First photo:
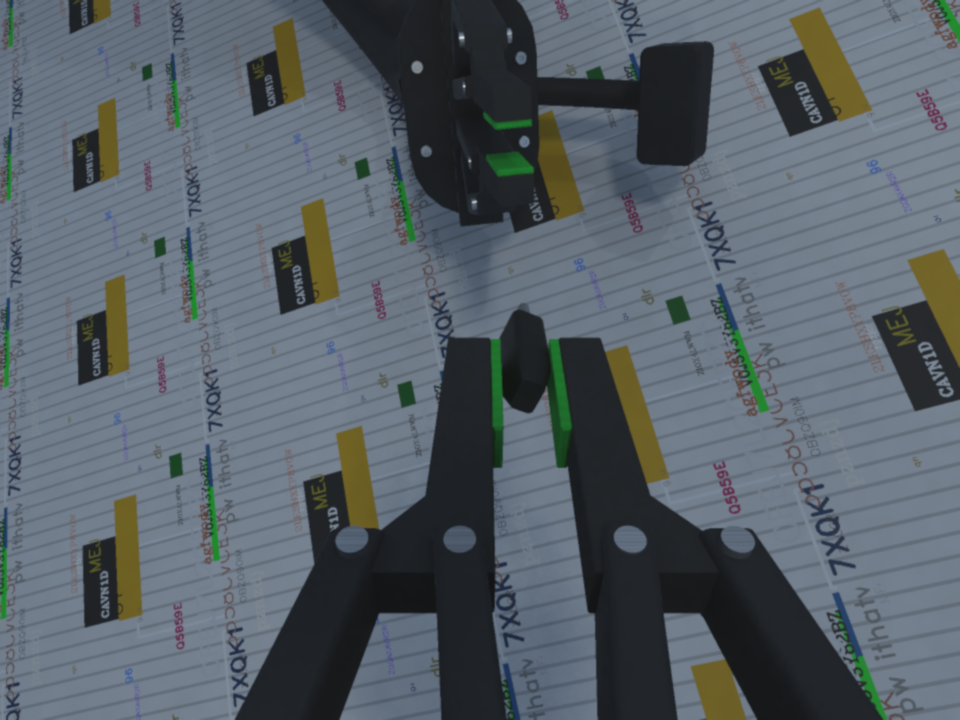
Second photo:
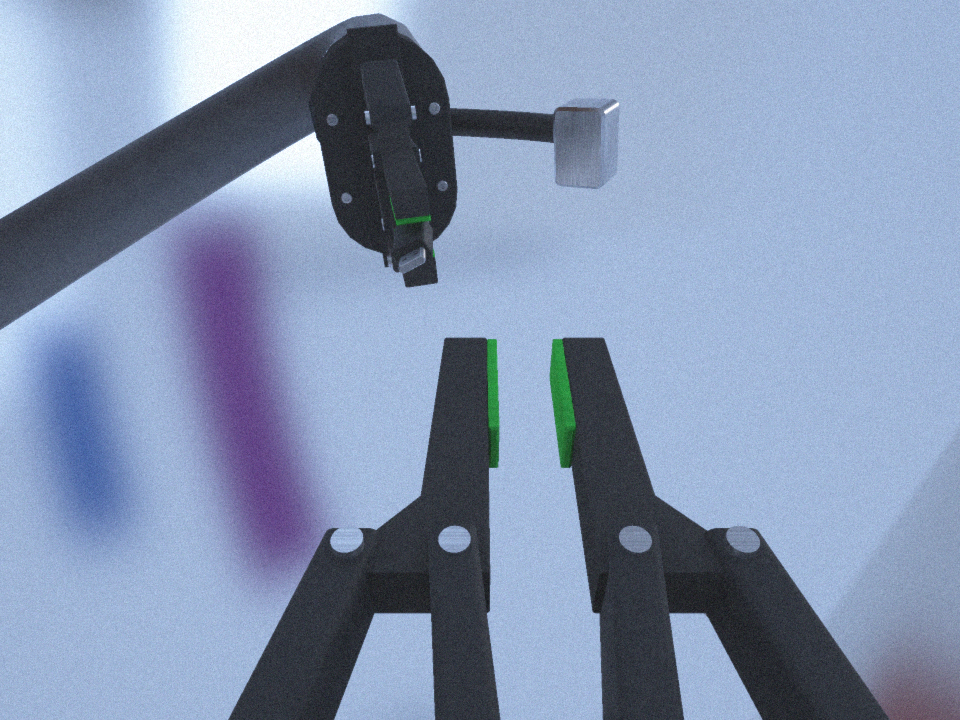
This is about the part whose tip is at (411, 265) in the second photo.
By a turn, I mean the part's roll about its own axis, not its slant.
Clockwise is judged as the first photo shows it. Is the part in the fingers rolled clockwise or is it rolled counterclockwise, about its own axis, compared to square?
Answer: Clockwise

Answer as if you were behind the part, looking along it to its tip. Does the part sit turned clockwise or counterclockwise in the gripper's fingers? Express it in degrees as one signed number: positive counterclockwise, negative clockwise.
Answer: -23.4

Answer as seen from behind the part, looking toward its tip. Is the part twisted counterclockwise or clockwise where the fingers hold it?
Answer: Clockwise
